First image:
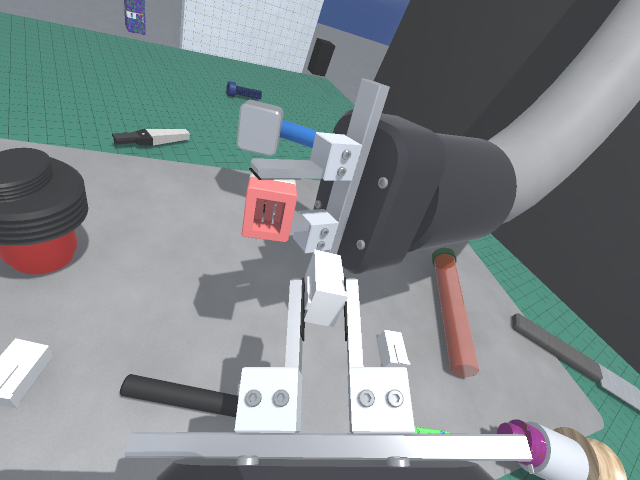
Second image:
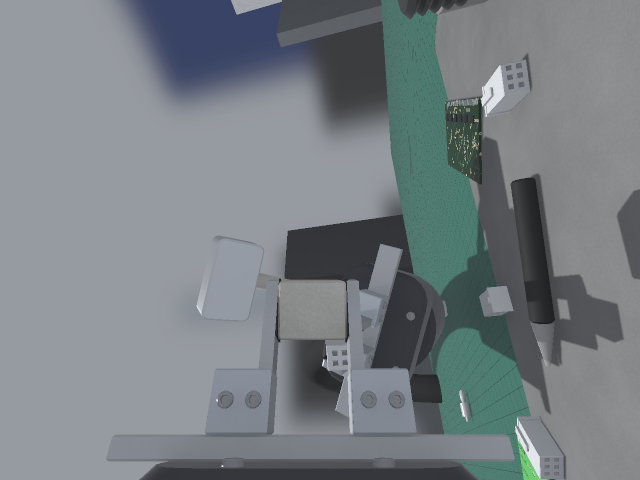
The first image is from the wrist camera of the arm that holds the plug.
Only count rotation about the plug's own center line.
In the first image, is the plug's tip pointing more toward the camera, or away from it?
away
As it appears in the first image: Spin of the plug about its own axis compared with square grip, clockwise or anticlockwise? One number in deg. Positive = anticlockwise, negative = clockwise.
-19
